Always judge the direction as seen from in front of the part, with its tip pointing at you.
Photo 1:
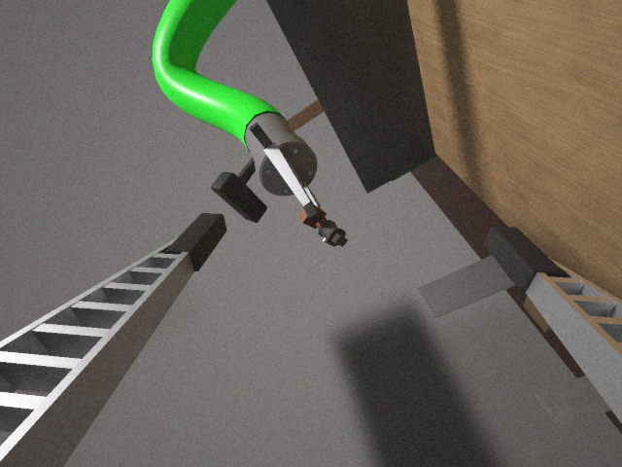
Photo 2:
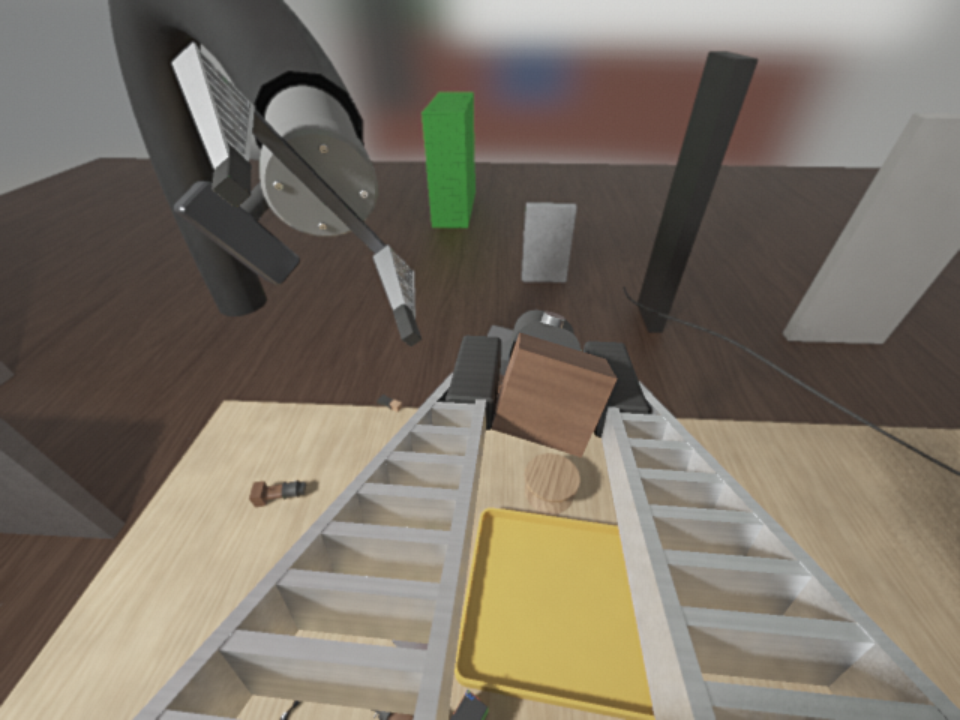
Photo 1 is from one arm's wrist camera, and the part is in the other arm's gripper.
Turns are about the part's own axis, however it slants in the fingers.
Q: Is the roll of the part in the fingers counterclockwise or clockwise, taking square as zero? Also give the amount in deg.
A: 15° counterclockwise

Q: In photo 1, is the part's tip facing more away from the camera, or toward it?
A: toward
